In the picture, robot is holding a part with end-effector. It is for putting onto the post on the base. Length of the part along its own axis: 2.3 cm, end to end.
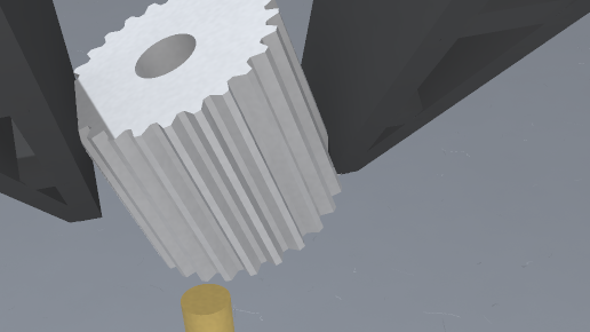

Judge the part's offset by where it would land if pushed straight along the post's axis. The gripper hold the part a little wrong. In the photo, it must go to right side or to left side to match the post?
Left side
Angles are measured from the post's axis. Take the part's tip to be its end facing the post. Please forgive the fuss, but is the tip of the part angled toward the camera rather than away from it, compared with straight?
No
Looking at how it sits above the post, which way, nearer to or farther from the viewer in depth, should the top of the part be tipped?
Away from the viewer
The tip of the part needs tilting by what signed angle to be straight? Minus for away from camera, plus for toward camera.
+10°
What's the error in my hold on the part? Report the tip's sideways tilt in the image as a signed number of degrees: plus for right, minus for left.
18°
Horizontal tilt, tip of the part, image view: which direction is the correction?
Left
